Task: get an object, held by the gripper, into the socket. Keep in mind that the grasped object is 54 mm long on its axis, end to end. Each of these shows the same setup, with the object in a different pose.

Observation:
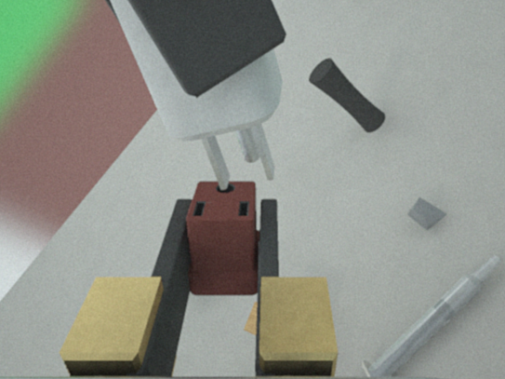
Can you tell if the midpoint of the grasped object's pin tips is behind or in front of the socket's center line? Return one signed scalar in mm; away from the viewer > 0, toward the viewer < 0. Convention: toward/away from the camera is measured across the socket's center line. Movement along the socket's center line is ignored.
-4.2

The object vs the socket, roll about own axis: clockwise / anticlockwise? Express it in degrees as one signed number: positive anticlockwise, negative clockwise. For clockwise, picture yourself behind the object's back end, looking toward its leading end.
-4

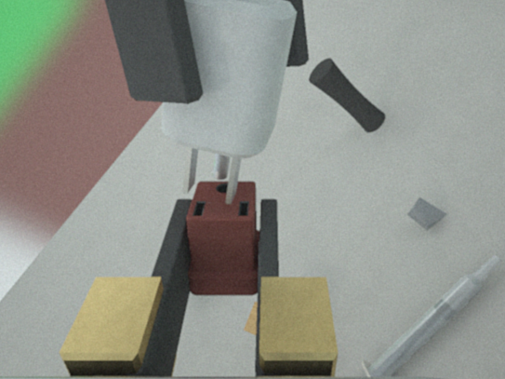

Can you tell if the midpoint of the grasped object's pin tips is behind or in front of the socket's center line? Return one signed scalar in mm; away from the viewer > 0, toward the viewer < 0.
+4.1

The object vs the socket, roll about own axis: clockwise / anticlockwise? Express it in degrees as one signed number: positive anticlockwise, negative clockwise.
-9

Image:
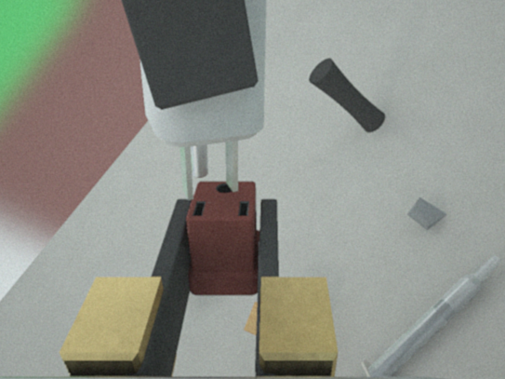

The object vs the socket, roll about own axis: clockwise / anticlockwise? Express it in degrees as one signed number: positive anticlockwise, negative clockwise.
+24

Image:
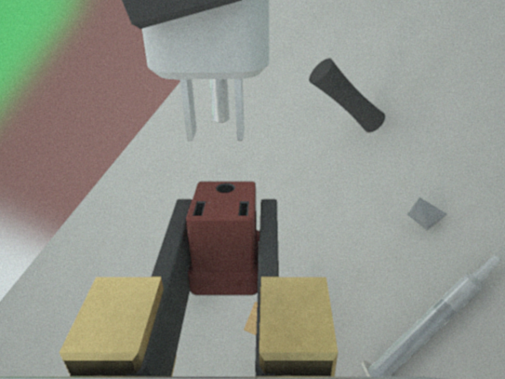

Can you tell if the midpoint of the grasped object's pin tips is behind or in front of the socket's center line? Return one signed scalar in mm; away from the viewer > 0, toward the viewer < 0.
+0.1

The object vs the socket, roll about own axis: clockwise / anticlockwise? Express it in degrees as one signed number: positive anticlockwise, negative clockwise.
0

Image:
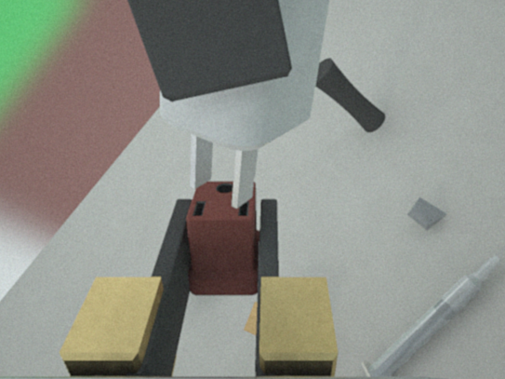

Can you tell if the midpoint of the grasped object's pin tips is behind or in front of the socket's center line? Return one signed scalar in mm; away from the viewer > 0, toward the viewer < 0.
-12.8

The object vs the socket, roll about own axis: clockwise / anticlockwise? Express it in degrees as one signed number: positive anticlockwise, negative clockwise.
-31

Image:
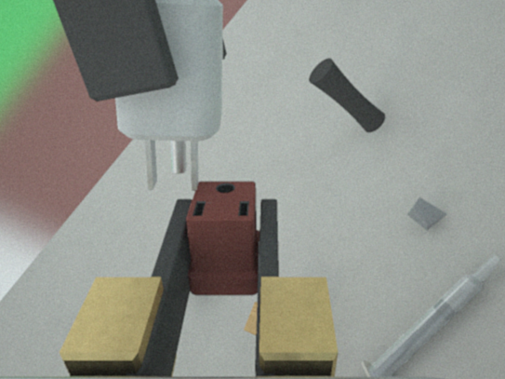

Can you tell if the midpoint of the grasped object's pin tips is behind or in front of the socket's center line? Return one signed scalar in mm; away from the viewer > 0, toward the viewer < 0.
+12.6

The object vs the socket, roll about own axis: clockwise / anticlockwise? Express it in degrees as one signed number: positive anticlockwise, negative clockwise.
+4

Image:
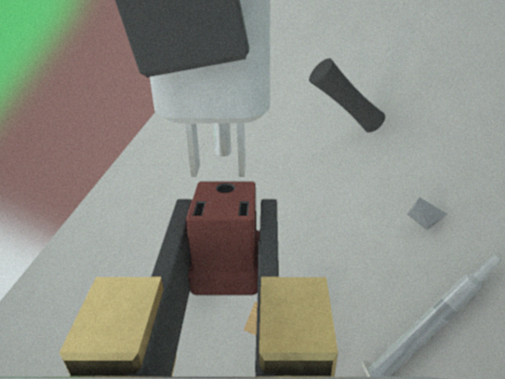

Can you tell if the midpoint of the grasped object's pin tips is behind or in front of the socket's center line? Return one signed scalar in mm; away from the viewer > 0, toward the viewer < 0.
0.0

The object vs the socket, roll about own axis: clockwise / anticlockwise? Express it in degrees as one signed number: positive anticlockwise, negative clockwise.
0

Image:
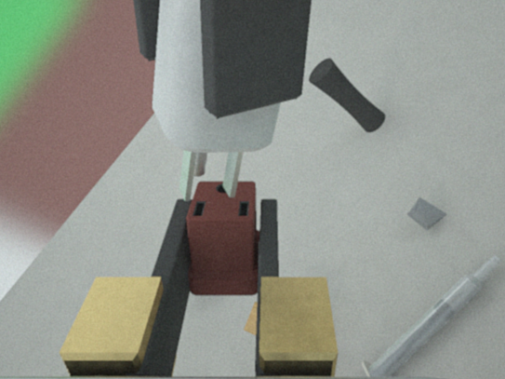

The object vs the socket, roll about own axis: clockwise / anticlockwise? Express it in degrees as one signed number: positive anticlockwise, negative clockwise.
+25
